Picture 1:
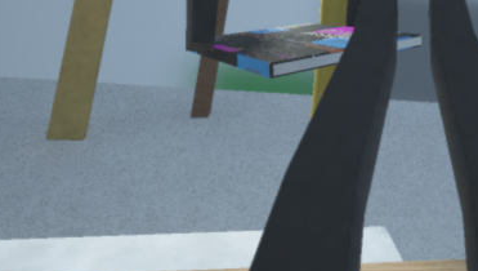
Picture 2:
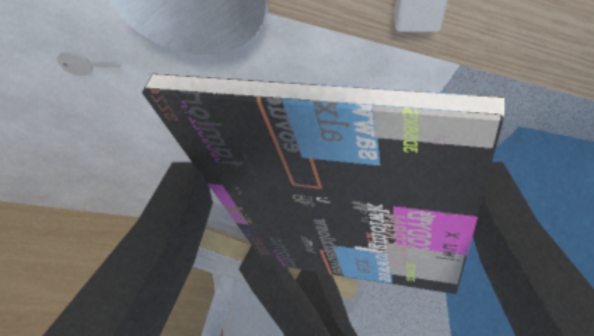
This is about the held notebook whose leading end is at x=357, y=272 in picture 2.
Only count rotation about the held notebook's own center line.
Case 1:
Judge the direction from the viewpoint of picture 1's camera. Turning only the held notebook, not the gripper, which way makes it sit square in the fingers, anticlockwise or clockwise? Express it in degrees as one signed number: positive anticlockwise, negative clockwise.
-12

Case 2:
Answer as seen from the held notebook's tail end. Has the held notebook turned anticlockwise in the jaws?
no

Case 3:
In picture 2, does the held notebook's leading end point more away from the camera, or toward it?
away
